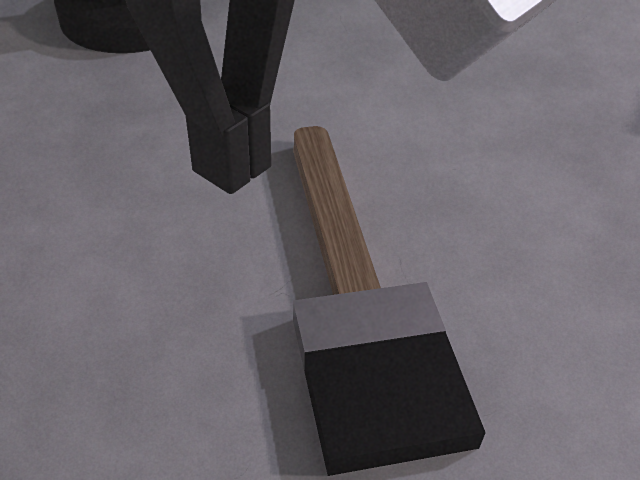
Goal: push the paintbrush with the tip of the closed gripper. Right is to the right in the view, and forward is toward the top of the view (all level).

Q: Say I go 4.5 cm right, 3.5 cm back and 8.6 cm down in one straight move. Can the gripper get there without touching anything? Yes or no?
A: No
